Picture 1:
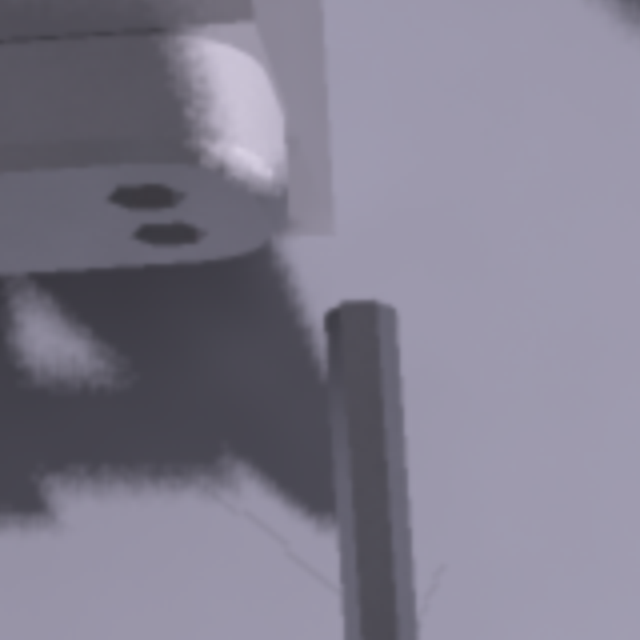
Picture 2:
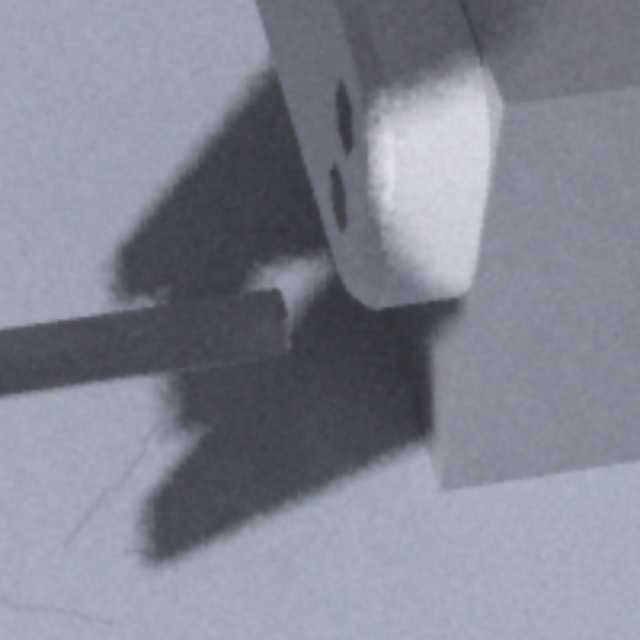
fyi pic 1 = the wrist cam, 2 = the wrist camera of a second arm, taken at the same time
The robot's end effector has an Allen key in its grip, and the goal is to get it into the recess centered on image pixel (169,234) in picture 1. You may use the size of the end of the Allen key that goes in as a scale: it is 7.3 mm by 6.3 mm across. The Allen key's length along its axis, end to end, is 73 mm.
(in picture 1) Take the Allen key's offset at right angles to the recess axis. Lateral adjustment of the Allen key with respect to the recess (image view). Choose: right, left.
Left
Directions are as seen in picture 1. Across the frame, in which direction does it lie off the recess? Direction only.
right
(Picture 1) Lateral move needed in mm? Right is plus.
-18.9 mm
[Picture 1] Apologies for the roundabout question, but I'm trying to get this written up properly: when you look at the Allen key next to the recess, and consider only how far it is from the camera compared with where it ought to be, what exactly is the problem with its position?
It's too close to the camera
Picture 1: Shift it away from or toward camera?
Away
